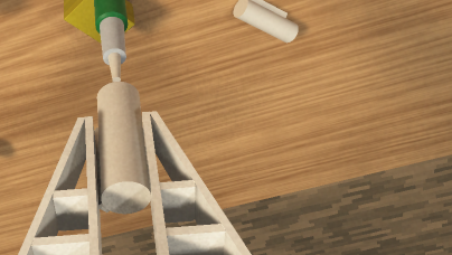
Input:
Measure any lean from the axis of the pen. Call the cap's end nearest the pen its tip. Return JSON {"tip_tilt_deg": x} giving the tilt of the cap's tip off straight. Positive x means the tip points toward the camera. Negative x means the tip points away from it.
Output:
{"tip_tilt_deg": -2.0}
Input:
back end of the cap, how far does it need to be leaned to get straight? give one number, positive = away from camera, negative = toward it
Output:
+2.0°
